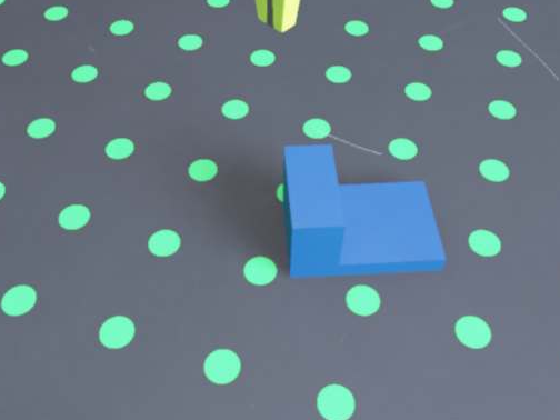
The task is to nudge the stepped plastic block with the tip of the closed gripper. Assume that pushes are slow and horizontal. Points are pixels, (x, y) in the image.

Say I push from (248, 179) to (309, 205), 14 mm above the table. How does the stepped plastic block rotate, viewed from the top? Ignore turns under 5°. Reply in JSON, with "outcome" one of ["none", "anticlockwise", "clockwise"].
{"outcome": "clockwise"}
